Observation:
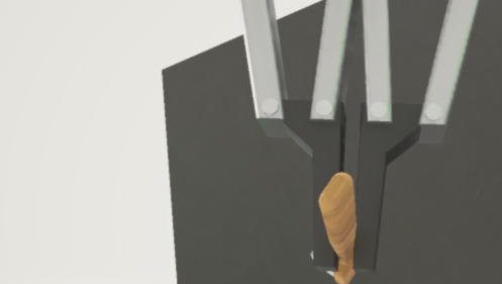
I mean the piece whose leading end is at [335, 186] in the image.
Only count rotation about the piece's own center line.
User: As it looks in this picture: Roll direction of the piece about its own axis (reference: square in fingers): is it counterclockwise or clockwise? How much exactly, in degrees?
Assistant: clockwise, 30.3 degrees
